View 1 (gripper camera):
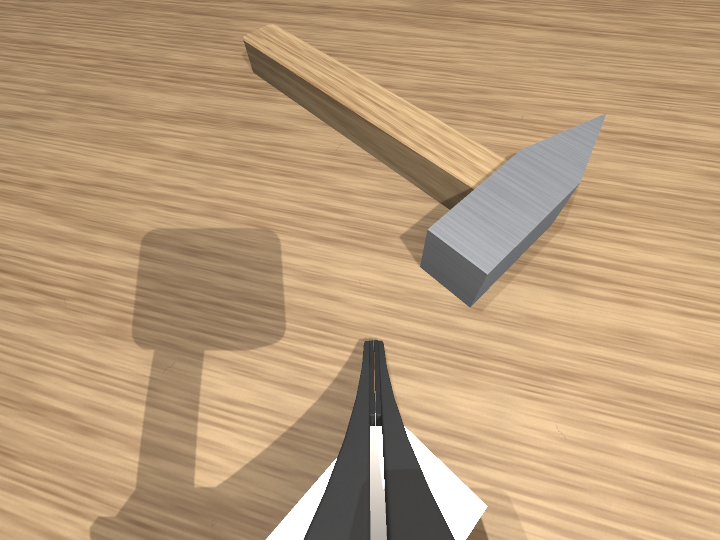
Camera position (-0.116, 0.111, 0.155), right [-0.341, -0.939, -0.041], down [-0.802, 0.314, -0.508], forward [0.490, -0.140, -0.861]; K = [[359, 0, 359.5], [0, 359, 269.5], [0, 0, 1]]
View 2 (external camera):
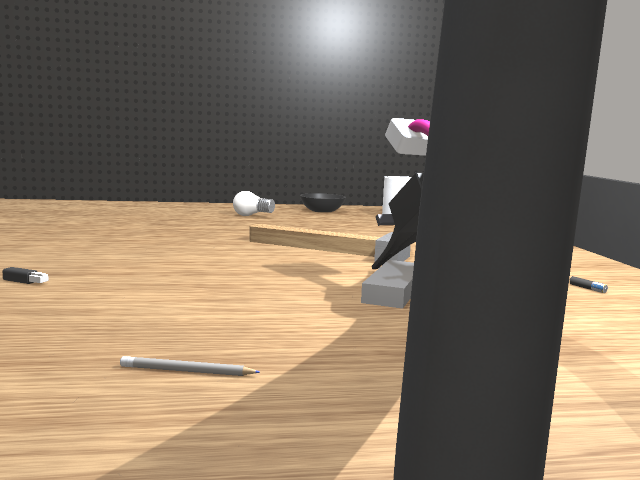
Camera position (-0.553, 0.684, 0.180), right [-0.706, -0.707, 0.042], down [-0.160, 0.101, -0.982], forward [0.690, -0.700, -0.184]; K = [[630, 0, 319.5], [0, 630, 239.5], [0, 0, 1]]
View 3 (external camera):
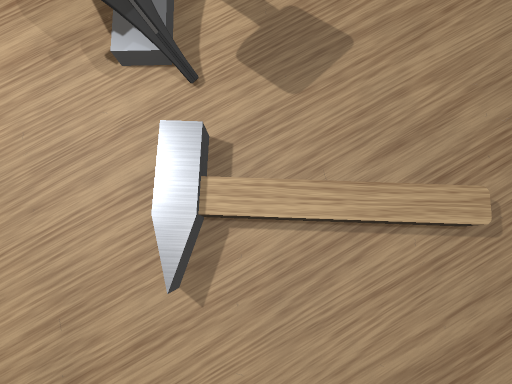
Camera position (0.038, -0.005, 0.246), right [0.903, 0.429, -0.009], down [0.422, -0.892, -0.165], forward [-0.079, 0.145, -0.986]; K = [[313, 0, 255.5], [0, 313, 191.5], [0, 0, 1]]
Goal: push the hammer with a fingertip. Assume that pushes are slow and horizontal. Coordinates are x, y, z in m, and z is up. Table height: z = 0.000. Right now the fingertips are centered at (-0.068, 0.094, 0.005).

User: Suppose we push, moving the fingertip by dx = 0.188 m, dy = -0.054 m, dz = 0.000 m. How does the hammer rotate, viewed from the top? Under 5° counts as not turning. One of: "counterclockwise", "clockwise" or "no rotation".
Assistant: clockwise

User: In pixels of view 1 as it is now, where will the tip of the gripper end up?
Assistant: (350, 78)
